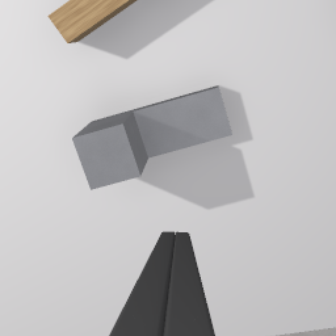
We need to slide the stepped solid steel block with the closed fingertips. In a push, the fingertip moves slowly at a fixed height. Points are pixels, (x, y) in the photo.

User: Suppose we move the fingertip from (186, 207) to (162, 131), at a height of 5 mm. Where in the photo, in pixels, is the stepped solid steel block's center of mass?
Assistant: (134, 139)

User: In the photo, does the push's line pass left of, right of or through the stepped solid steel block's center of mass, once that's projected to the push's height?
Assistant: Right of it

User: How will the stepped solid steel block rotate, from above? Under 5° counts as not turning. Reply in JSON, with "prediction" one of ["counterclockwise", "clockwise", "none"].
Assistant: {"prediction": "counterclockwise"}
